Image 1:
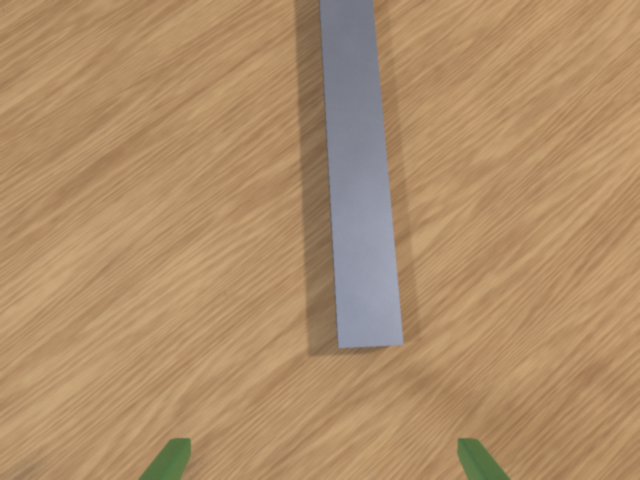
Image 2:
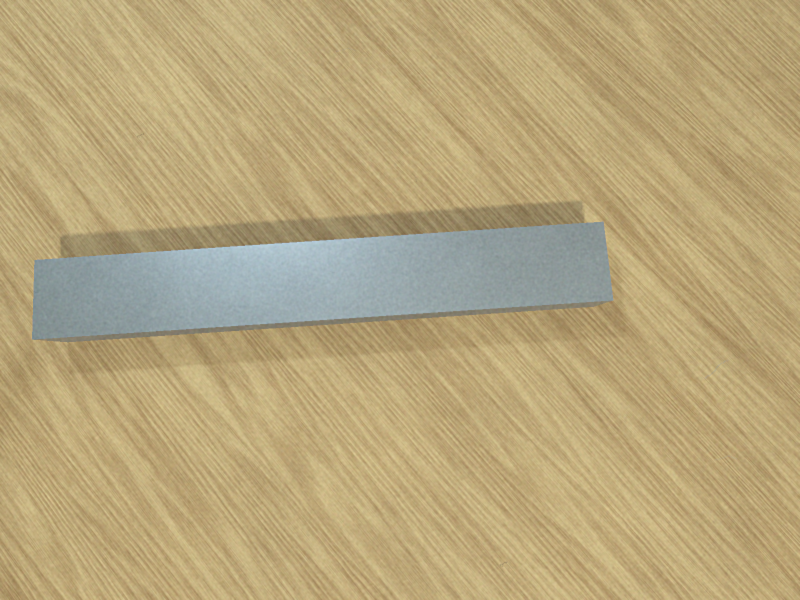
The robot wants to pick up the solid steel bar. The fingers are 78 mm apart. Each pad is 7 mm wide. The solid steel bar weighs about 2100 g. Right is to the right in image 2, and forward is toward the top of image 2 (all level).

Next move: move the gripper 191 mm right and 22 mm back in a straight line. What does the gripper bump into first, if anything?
Nothing
